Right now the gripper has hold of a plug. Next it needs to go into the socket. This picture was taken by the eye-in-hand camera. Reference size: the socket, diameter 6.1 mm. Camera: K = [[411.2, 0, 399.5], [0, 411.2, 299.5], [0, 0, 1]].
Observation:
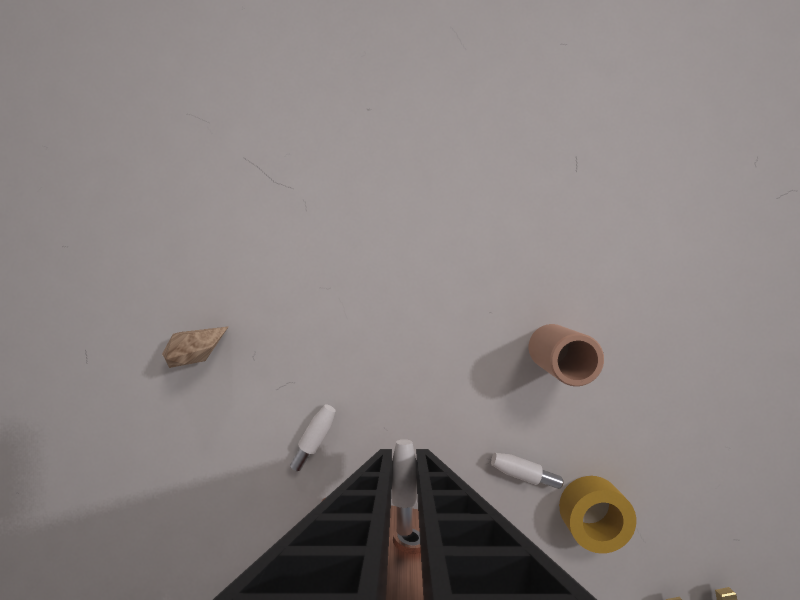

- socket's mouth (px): (410, 536)
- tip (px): (404, 533)
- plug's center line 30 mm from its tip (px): (404, 446)
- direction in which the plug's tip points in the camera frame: [0.00, 1.00, -0.01]
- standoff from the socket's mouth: 2.3 mm
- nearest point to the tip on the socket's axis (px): (411, 530)
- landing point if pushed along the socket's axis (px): (403, 539)
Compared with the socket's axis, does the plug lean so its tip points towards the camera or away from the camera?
towards
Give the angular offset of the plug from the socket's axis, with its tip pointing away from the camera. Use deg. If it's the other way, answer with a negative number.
-4
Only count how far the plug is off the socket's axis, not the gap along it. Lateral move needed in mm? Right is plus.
2.2 mm
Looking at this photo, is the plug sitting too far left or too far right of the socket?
It's sitting too far left.
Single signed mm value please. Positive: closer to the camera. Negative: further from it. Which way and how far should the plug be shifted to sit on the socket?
-2.6
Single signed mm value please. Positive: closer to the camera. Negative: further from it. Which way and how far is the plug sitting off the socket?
2.6
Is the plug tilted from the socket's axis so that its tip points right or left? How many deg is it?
right, 9°
